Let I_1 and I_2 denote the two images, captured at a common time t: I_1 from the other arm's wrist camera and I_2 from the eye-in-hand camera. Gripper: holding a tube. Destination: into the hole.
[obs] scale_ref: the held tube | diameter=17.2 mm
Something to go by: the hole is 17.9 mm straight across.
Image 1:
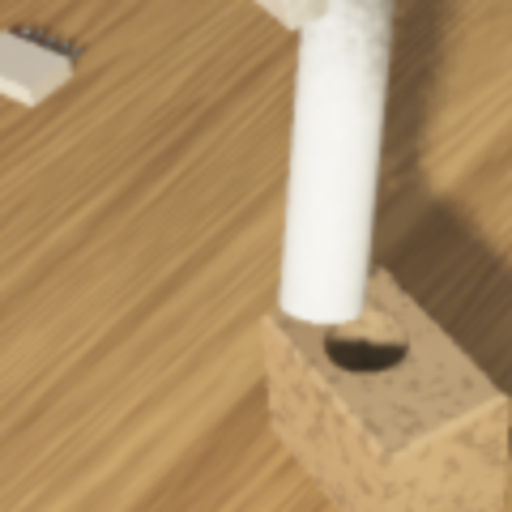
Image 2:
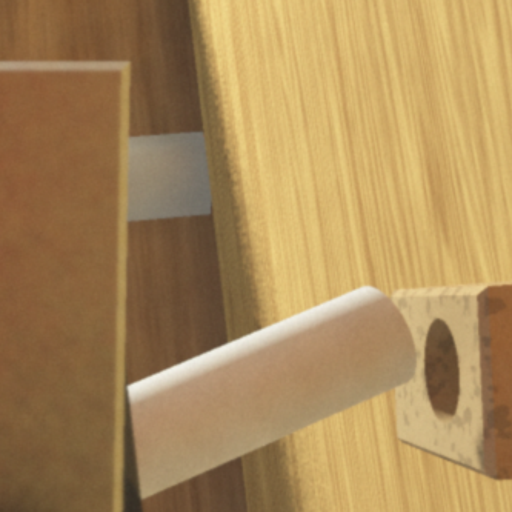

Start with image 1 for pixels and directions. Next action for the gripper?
Tilt the tube's tail end 8° left and 21° toward the camera, pivoting on its tip. Shift the tube 8.6 mm right and 0.9 mm toward the camera. Then guide it straight in.
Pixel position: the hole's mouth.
(366, 341)
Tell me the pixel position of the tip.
(321, 304)
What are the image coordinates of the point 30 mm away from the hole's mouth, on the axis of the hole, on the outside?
(362, 235)
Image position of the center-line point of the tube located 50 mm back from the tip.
(343, 64)
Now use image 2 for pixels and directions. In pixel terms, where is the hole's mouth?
(441, 371)
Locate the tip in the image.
(383, 335)
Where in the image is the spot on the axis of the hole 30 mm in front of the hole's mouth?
(260, 383)
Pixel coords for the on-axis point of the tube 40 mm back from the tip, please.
(166, 428)
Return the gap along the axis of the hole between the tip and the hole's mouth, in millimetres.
10.7 mm
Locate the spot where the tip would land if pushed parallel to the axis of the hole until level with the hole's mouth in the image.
(449, 330)
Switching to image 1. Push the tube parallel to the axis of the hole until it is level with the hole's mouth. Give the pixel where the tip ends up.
(324, 340)
